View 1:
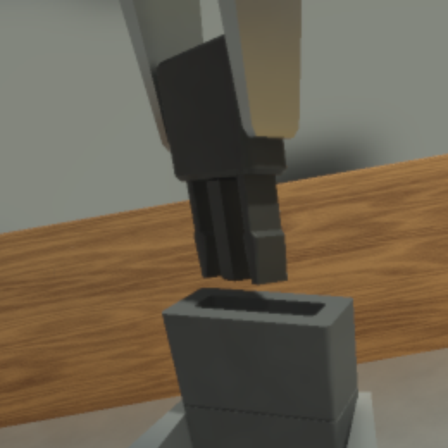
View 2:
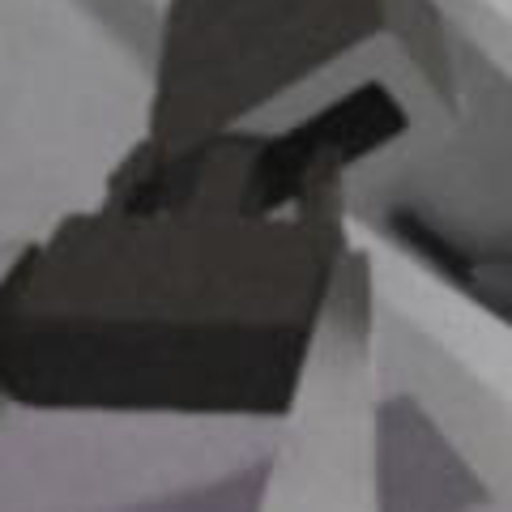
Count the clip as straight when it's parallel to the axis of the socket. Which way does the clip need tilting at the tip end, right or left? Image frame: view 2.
Left

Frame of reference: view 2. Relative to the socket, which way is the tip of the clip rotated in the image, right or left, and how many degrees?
Right, 9 degrees

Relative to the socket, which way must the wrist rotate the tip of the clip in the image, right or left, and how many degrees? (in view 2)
Left, 9 degrees

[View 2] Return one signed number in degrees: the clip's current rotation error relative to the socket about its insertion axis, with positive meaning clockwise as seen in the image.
33

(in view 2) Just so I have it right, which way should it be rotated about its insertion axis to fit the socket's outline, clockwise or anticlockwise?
Anticlockwise

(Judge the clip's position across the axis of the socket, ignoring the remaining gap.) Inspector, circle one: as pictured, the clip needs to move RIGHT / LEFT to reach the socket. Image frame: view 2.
Right

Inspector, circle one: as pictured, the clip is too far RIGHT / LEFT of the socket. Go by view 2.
Left

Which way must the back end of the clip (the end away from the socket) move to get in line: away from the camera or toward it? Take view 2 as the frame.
Away from the camera
